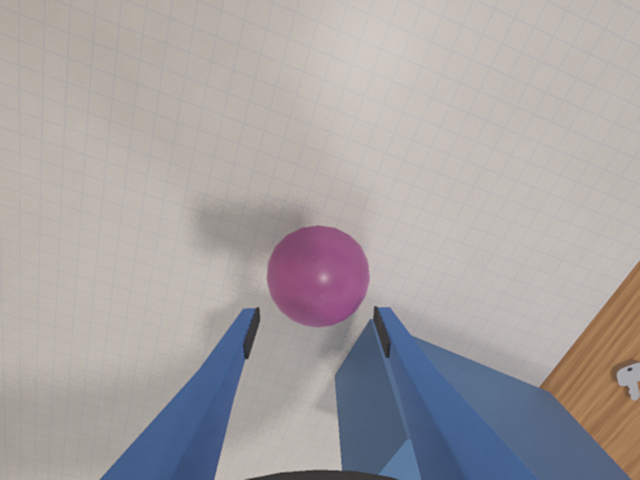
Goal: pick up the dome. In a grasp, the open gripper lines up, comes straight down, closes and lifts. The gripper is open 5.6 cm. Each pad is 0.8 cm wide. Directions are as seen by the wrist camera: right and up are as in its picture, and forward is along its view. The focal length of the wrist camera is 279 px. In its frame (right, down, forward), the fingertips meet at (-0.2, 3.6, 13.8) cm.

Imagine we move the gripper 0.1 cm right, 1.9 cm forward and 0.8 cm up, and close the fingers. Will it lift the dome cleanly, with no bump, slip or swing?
No.

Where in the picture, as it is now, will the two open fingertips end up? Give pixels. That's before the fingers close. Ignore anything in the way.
(268, 290) and (368, 290)

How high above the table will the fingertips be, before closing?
2.1 cm
